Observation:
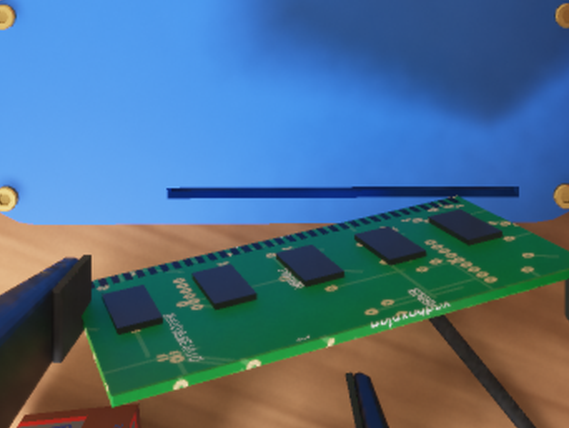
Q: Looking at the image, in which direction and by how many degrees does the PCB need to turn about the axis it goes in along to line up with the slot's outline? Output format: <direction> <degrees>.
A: clockwise 6

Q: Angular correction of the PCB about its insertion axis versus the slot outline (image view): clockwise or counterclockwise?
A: clockwise

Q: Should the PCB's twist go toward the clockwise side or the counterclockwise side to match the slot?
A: clockwise

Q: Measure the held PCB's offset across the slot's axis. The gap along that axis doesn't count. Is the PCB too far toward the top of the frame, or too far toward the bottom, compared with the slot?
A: Too far toward the bottom

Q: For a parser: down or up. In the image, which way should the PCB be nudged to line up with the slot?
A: up

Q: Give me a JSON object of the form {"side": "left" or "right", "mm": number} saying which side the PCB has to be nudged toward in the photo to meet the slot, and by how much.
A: {"side": "right", "mm": 11.6}

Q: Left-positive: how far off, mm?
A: 11.6 mm

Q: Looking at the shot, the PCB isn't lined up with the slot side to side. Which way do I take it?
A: Right

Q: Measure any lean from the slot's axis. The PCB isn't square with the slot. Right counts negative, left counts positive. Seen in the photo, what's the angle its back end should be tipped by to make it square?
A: 21°

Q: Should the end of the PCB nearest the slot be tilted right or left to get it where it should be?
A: right

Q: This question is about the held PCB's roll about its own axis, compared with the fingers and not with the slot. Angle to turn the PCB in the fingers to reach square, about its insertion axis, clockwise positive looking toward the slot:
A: +6°

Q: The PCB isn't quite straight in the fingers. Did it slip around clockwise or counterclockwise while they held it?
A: It slipped around counterclockwise, 6 degrees.

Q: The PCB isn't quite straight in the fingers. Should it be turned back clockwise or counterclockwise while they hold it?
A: It should be turned back clockwise, 6 degrees.
